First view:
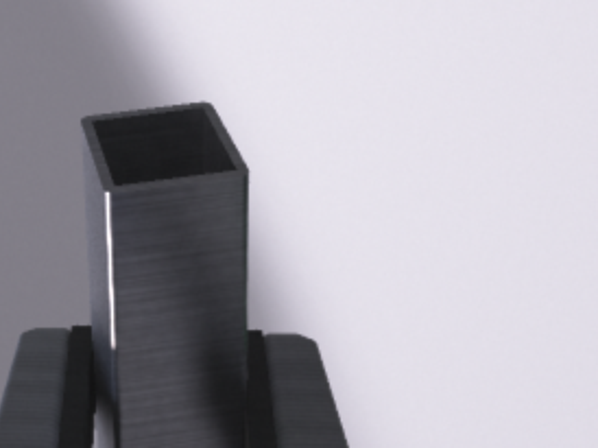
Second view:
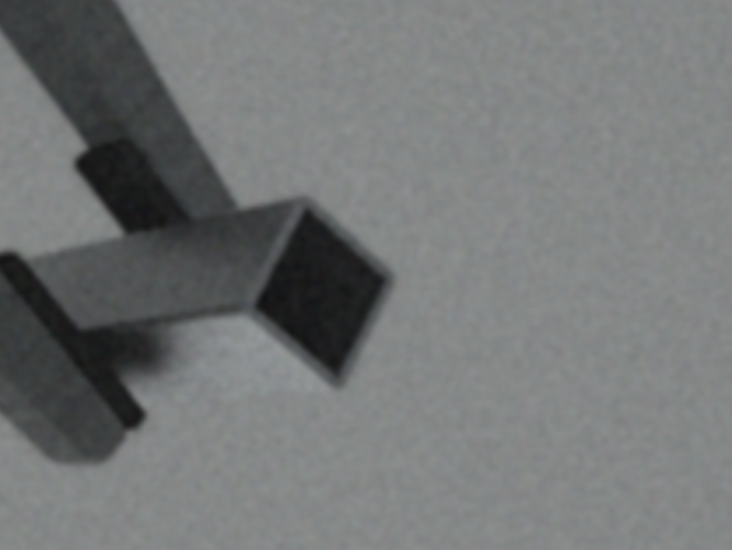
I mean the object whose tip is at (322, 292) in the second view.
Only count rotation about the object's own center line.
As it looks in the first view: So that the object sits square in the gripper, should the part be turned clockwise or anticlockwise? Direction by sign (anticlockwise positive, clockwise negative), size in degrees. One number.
-14
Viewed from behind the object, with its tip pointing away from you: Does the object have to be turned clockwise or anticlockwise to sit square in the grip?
Anticlockwise
